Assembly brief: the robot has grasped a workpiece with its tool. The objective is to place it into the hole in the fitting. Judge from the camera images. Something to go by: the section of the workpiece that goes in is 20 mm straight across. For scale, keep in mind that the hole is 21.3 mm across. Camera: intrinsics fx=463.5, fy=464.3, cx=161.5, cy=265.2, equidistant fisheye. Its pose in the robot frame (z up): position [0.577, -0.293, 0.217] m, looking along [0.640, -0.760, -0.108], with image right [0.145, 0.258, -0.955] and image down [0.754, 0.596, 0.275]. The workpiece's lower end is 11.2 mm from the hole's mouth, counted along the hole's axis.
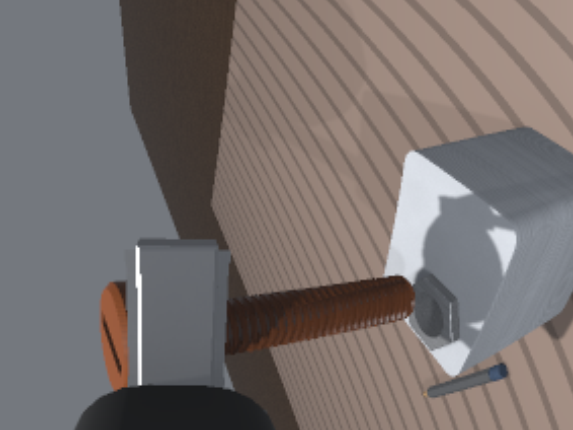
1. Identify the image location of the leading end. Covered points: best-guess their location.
[400, 297]

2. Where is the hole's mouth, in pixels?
[428, 315]

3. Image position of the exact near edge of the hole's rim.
[441, 310]

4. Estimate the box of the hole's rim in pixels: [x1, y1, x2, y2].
[413, 292, 443, 337]

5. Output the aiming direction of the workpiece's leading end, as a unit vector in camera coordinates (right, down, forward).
[0.95, -0.08, 0.31]

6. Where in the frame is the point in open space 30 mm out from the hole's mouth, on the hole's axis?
[375, 338]

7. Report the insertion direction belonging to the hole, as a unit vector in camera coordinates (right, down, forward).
[0.96, -0.28, 0.11]

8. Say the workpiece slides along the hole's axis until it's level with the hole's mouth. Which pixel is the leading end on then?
[419, 289]

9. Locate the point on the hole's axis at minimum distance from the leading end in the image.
[409, 323]

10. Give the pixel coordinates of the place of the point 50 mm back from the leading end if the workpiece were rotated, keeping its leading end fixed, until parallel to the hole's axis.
[301, 335]

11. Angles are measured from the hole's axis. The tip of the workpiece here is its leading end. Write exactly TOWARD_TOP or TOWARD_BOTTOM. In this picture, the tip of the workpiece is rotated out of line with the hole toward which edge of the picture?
TOWARD_BOTTOM

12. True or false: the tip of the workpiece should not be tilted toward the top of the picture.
False

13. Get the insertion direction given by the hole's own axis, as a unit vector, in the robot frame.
[0.00, 0.00, -1.00]

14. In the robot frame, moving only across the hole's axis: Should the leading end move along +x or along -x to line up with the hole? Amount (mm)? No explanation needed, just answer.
+x, 7.1 mm

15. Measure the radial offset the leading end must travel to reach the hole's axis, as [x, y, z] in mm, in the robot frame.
[7.1, 9.7, 0.0]

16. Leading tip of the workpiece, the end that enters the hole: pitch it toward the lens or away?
Toward the lens

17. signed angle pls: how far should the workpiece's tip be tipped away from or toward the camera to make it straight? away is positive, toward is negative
-15°

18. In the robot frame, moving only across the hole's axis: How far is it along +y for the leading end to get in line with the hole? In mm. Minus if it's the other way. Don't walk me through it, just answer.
+9.7

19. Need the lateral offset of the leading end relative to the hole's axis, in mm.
12.0 mm
